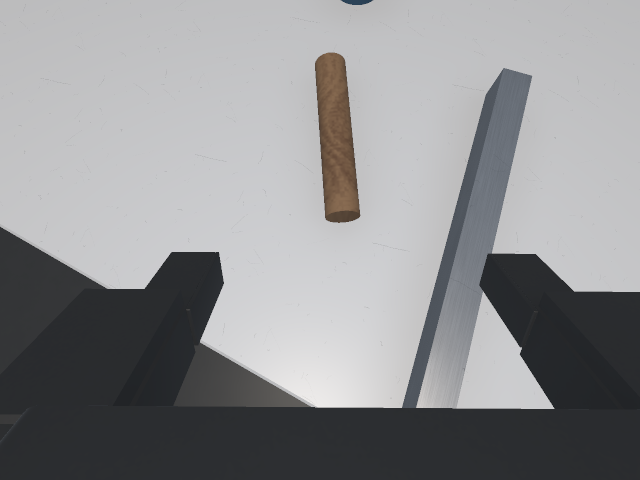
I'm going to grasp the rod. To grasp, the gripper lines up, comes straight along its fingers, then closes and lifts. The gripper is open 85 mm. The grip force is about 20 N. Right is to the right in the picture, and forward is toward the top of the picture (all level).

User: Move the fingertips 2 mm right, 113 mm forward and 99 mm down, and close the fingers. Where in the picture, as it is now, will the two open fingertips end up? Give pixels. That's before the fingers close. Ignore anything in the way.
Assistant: (276, 134) and (400, 134)

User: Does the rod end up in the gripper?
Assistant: No
